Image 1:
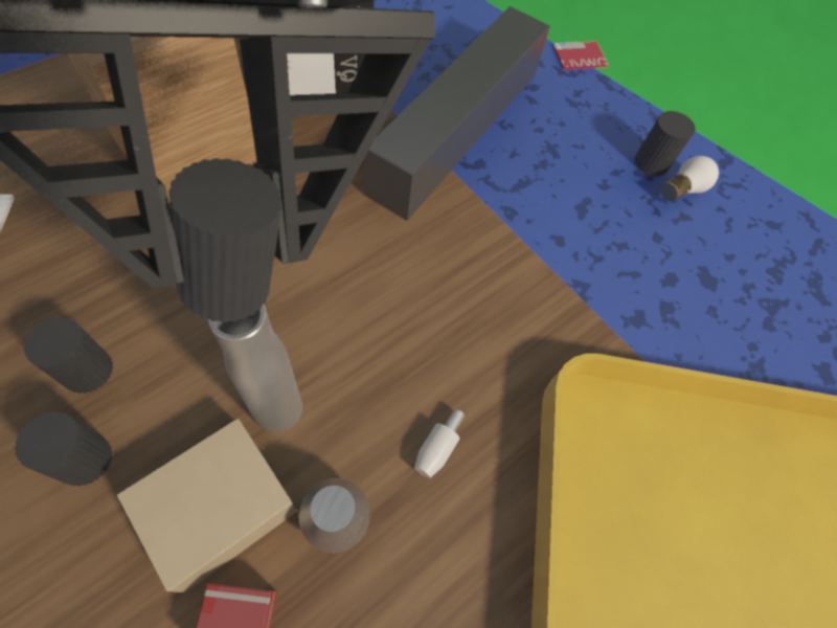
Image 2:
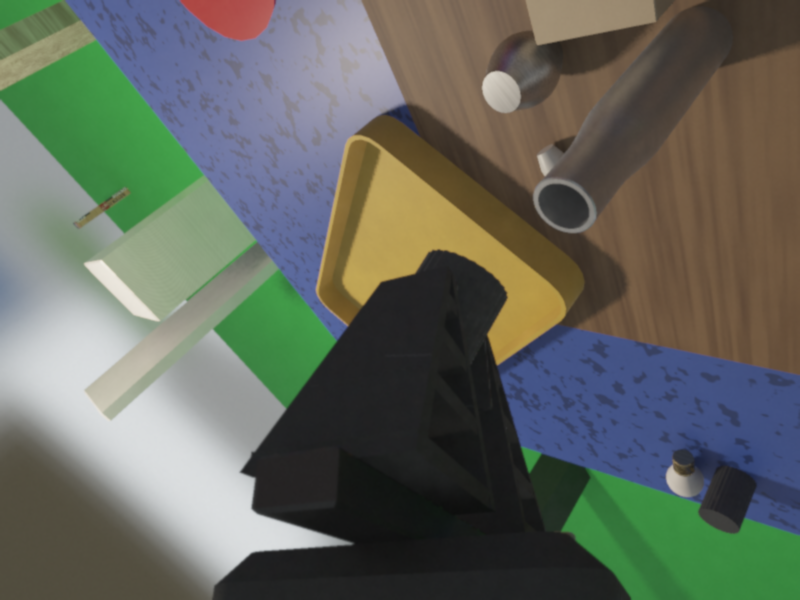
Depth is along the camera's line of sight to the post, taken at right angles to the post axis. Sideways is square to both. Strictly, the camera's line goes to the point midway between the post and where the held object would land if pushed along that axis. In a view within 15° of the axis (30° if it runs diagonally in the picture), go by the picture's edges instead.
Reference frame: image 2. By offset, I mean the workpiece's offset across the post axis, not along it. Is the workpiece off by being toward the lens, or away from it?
Away from the lens, 5 mm.
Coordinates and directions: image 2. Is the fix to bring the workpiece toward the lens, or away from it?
Toward the lens, 5 mm.
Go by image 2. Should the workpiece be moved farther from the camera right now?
No
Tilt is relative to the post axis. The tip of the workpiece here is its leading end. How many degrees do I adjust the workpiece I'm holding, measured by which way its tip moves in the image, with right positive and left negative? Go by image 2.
8°
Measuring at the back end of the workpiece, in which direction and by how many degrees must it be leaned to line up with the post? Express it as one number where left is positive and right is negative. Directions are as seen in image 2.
+8°
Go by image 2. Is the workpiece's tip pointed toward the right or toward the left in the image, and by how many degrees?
Toward the left, 8°
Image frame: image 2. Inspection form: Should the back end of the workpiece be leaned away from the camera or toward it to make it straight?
The back end should be leaned 11° toward the camera.
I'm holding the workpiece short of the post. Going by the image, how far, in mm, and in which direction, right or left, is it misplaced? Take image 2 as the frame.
7 mm, left
